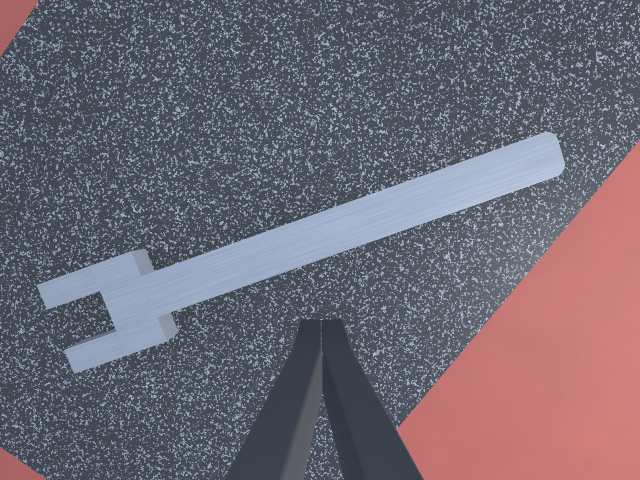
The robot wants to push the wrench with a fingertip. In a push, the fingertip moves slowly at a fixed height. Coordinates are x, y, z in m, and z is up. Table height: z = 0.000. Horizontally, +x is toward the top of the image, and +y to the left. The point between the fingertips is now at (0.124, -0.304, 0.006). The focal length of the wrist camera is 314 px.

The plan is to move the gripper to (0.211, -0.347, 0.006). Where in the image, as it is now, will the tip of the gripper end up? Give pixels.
(418, 146)

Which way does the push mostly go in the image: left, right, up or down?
up

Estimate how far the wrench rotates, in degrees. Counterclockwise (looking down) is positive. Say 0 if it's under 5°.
18
